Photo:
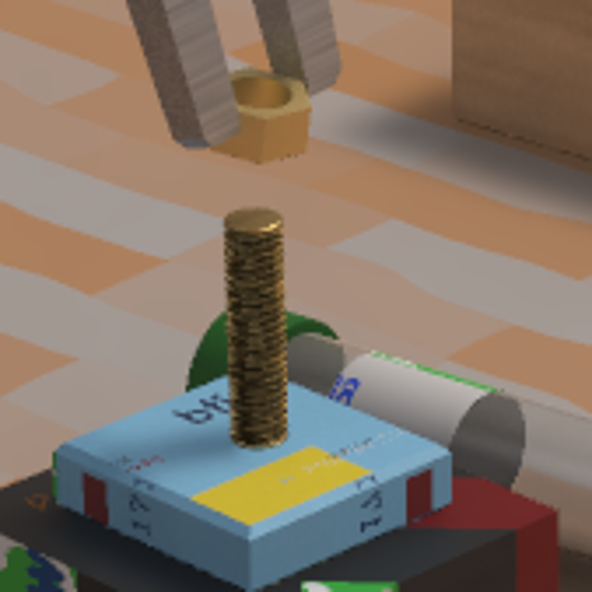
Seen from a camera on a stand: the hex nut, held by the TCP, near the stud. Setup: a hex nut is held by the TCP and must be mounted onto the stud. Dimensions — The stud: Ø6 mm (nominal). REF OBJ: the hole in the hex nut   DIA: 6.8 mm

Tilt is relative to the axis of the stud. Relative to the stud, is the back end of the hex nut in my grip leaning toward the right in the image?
Yes
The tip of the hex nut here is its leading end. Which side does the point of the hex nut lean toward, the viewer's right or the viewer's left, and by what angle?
The viewer's left, 7°
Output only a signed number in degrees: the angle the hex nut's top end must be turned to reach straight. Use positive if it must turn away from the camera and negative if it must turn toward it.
5
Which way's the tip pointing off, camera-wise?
Away from the camera.
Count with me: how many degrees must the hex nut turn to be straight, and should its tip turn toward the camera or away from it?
5 degrees, toward the camera.
